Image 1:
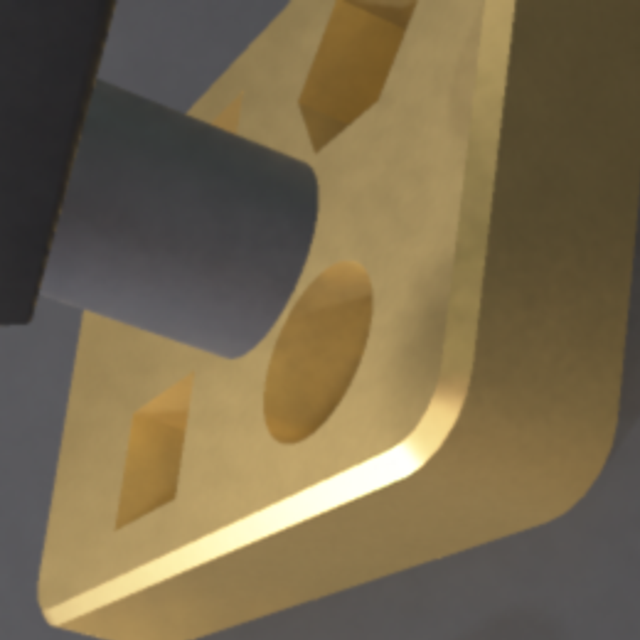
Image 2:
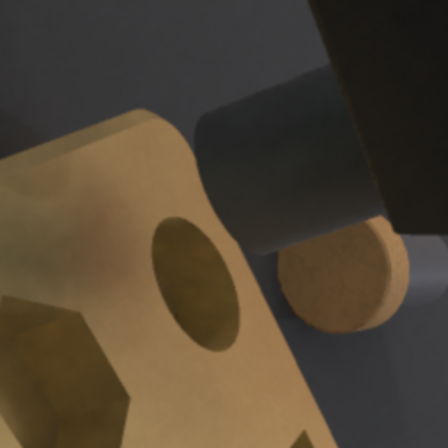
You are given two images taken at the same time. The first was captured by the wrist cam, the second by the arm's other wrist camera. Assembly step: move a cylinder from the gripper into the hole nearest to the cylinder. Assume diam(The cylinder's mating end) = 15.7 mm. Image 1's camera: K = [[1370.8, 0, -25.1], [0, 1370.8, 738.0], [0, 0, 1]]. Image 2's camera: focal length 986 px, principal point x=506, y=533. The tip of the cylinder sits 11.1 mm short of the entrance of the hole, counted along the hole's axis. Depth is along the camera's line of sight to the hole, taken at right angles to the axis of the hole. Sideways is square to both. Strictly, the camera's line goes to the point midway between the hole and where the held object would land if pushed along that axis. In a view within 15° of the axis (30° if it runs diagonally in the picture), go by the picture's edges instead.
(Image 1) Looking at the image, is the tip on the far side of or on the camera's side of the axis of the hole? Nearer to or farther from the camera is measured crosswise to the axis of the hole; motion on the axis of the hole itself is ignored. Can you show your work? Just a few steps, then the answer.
Image 1: tip at x=262, y=261, hole at x=314, y=353
Image 2: tip at x=238, y=184, hole at x=198, y=284
Let g be the gap along the axis, d the offset away from image 1's camera, and s the offset downward in image 1
s ≈ -5.3 mm
In image 1 it looks 6.6 mm out along the axis: 0.89 g + 0.46 d + 0.01 s = 6.6
In image 2 it looks -8.5 mm across the axis (down is positive): 0.92 d + 0.38 s = -8.5
Solving: g = 11.1 mm, d = -7.0 mm
Final answer: Camera's side

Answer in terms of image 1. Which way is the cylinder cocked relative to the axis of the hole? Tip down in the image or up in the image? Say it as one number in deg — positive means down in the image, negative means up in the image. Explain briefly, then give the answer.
Tip at x=262, y=261
10 mm back along its center line: x=150, y=220
If it were straight, that would be at x=151, y=220
The difference has a component of 0.5 px down in the image
At about 13.9 px/mm, that's 0.5 / 13.9 = 0.0 mm
Its tail end leans asin(0.0 / 10) = 0° that way
Final answer: 0
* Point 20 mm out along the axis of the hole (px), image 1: x=112, y=281
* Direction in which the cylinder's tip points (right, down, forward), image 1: [0.93, 0.21, 0.31]
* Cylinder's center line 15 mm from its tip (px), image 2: x=357, y=141
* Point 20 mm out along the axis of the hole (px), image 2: x=344, y=233
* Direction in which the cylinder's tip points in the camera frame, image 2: [-0.93, 0.20, 0.32]
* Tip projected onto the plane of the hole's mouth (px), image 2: x=158, y=216
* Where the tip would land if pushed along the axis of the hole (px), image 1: x=377, y=305
